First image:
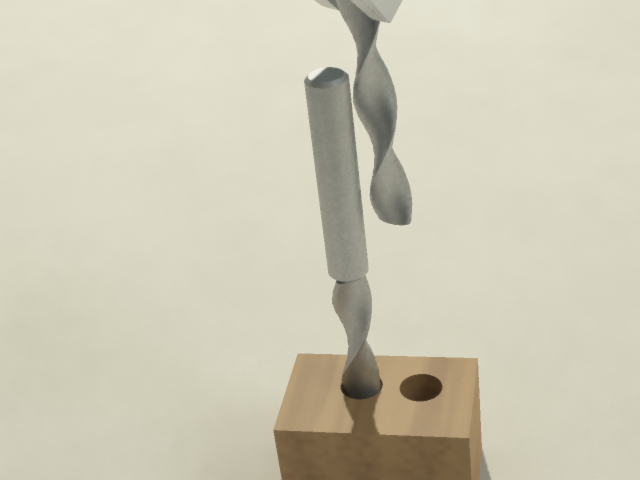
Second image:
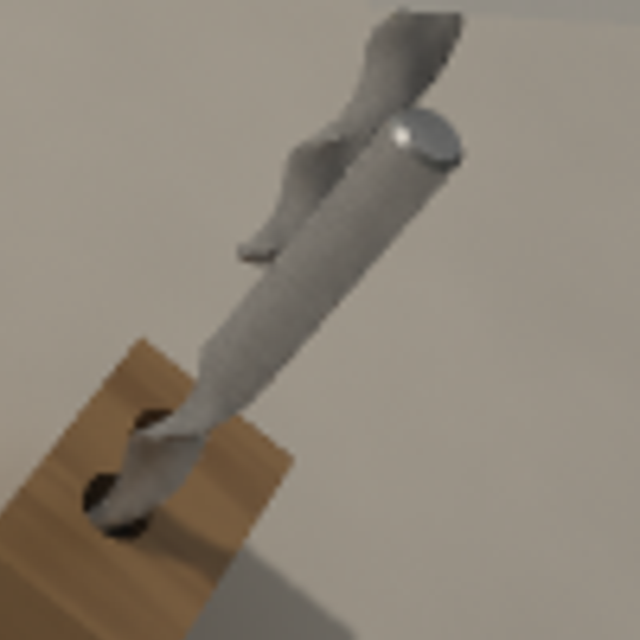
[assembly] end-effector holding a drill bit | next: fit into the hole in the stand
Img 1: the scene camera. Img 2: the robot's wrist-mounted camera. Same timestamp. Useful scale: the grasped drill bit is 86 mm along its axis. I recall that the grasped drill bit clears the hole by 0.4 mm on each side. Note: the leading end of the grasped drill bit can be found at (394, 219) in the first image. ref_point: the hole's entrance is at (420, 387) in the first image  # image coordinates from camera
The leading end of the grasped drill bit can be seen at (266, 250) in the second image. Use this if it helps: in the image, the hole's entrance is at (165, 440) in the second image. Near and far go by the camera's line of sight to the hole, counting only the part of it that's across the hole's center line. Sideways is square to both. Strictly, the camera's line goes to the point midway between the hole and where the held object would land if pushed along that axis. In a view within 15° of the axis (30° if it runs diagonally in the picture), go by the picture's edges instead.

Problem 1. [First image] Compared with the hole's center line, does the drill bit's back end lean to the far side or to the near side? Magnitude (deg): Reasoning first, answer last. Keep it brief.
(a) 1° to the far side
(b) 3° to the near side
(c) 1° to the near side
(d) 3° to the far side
Leading end at (394, 219)
30 mm back along its center line: (368, 60)
If it were straight, that would be at (380, 62)
The difference has a component of 4.3 px to the far side
At about 2.41 px/mm, that's 4.3 / 2.41 = 1.8 mm
Its back end leans asin(1.8 / 30) = 3° that way, so its leading end points to the near side
Final answer: d

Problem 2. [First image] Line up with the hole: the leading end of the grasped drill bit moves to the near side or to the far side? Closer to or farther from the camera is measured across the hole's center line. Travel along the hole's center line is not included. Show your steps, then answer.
The first image: leading end at (394, 219), hole at (420, 387)
The second image: leading end at (266, 250), hole at (165, 440)
Let g be the gap along the axis, d the offset away from the first image's camera, and s the offset to the right in the first image
s ≈ -2.3 mm
In the first image it looks 29.8 mm out along the axis: 0.77 g + 0.63 d = 29.8
In the second image it looks -4.4 mm across the axis (right is positive): -0.98 d - 0.22 s = -4.4
Solving: g = 34.6 mm, d = 5.0 mm
Final answer: Near side

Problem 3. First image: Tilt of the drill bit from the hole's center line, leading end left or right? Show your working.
Leading end at (394, 219)
30 mm back along its center line: (368, 60)
If it were straight, that would be at (380, 62)
The difference has a component of 12.3 px left
At about 6.09 px/mm, that's 12.3 / 6.09 = 2.0 mm
Its back end leans asin(2.0 / 30) = 4° that way, so its leading end points right
Final answer: Right
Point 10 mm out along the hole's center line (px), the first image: (417, 345)
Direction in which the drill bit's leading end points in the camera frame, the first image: [0.17, 0.87, 0.47]
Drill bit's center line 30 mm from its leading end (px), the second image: (399, 61)
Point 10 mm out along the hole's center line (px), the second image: (205, 391)
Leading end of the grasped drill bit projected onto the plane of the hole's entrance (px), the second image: (120, 431)
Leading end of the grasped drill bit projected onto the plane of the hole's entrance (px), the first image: (407, 371)
